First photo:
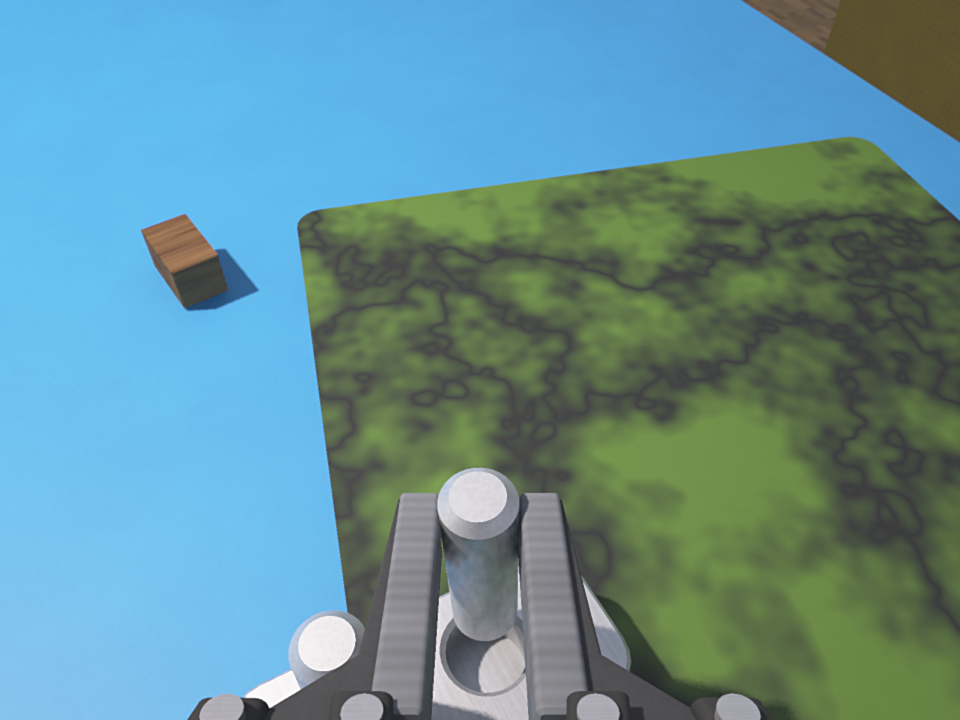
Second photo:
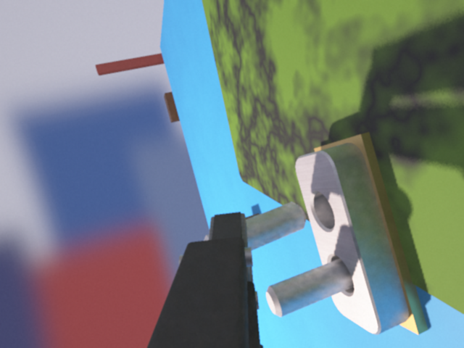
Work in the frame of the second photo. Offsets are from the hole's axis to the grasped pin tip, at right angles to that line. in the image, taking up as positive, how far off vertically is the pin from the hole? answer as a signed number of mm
+1.9 mm
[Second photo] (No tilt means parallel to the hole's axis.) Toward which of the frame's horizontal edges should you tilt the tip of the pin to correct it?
Toward the bottom edge
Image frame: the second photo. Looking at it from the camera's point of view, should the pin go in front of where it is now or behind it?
front
